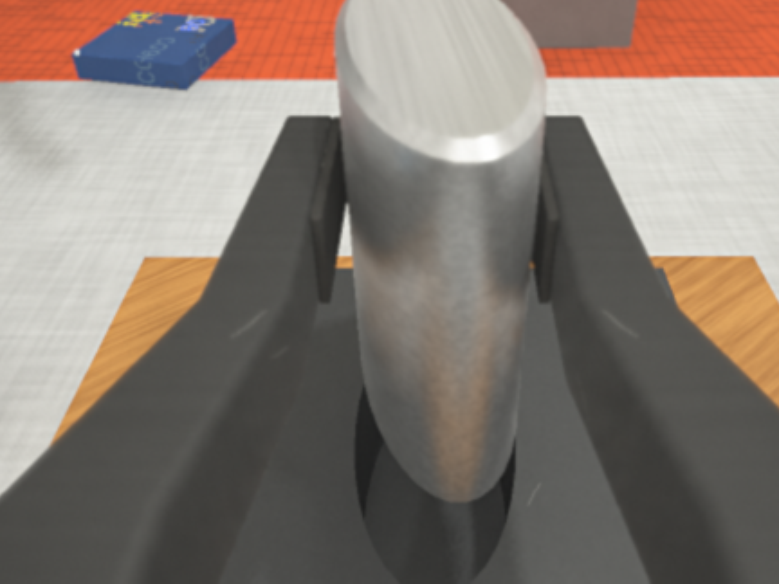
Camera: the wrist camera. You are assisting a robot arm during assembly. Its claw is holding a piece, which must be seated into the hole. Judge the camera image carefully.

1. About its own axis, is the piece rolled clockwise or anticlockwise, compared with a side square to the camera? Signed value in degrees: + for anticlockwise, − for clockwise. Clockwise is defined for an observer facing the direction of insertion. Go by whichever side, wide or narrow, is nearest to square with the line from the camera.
9
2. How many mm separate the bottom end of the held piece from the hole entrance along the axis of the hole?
10.4 mm
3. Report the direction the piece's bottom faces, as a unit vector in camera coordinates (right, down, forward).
[0.00, 0.83, 0.55]
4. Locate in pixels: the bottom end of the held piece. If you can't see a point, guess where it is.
(434, 356)
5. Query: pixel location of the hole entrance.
(435, 424)
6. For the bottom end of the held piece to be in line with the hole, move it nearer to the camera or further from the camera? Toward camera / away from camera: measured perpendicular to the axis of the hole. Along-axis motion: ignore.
Nearer
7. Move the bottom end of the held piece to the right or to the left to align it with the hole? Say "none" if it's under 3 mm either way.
none
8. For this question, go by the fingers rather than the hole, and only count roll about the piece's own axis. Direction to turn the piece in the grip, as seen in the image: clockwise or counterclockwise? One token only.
clockwise
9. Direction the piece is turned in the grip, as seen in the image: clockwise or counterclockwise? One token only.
counterclockwise
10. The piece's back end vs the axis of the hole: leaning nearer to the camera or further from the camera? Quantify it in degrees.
1° nearer
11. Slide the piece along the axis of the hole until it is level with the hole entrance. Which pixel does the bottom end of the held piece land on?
(434, 408)
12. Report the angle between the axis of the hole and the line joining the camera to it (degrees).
37
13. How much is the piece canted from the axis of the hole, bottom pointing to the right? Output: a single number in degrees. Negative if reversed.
0
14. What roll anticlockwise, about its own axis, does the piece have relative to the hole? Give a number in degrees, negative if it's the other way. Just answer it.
9
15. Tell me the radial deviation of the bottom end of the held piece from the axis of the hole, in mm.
2.6
